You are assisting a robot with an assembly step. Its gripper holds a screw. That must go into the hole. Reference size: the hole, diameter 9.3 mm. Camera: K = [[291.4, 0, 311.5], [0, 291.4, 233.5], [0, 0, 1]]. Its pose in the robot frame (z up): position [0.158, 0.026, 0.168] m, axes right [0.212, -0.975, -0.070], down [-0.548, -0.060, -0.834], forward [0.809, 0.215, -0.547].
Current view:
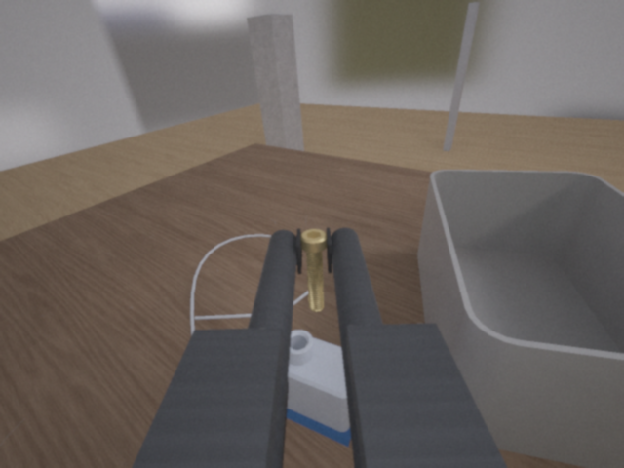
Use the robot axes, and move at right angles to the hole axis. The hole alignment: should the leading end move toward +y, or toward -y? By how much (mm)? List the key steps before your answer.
Move to the right ≈ -10.8 mm, along [0.27, -0.96, -0.04]
Move away from the viewer ≈ -12.2 mm, along [0.96, 0.28, -0.07]
y: -10.8 × -0.96 + -12.2 × 0.28 = 7.0 mm
=> 7.0 mm +y

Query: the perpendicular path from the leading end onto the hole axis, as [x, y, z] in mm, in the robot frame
[-14.6, 7.0, 1.3]

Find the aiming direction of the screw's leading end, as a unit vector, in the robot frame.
[-0.08, 0.02, -1.00]

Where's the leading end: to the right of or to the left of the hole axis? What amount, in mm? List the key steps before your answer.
Leading end at [316, 306], hole at [297, 340]
Gap along the axis ≈ 11.0 mm
Pushed straight in, it lands at [317, 321]
Its miss has a component of 20.3 px to the right
Scale that way ≈ 1.87 px/mm
Offset = 20.3 / 1.87 = 10.9 mm
=> 10.9 mm right

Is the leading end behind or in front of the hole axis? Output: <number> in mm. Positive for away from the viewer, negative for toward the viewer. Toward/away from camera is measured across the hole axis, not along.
12.2

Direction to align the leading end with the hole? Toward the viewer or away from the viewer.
Toward

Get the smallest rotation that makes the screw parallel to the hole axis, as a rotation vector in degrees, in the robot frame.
[0, 0, 0]
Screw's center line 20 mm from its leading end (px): [315, 276]
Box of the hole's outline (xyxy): [288, 333, 306, 348]
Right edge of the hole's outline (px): [306, 340]
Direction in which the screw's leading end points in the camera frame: [0.04, 0.87, 0.49]
